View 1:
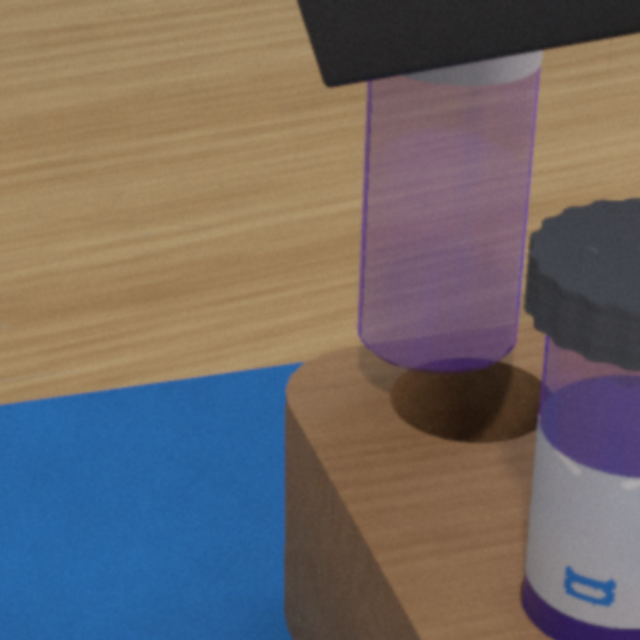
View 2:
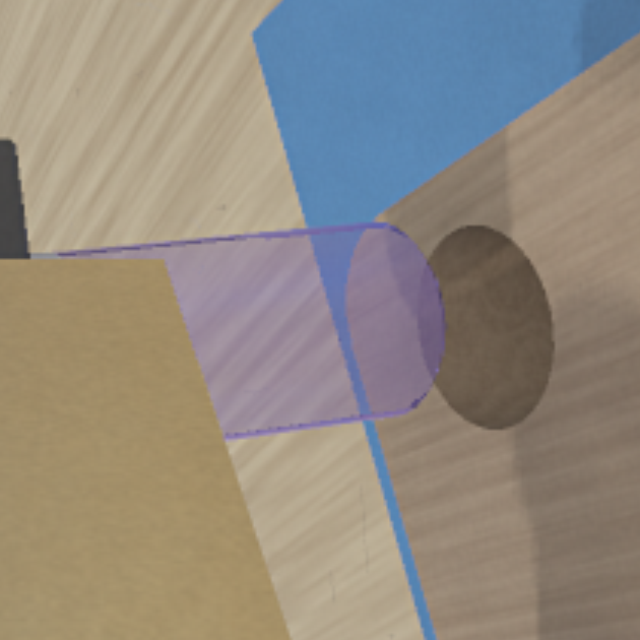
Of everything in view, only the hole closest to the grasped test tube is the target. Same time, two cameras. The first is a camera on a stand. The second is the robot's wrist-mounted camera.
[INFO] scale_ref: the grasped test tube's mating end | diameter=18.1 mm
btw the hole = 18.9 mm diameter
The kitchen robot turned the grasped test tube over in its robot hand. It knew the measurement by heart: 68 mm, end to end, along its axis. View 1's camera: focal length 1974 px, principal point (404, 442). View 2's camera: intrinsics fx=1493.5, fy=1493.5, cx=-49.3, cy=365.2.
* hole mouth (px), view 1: (471, 398)
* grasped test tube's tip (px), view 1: (436, 339)
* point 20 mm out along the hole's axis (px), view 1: (482, 242)
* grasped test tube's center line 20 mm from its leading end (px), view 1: (447, 175)
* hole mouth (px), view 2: (481, 328)
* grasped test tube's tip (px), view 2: (388, 318)
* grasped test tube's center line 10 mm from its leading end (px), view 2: (295, 329)
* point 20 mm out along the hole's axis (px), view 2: (291, 357)
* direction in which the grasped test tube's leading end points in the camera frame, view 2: [0.94, -0.11, 0.33]
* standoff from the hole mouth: 6.7 mm
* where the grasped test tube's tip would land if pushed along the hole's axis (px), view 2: (449, 309)
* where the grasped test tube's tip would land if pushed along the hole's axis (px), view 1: (433, 390)
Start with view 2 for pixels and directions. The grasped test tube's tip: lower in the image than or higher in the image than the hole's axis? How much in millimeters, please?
higher, 2.2 mm
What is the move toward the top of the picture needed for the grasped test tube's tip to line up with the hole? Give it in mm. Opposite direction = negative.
-2.2
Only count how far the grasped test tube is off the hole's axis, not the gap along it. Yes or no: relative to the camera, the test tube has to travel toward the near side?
Yes
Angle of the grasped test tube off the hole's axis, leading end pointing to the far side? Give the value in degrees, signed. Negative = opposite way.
+1
